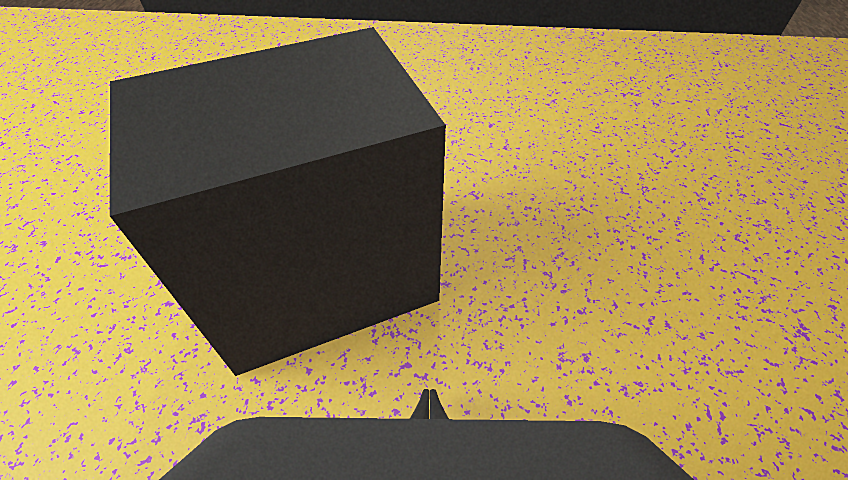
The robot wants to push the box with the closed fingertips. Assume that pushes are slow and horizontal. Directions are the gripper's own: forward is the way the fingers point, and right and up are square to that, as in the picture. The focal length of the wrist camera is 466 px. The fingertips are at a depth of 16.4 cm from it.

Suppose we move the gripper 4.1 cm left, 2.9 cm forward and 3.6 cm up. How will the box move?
It slides along with almost no turn.
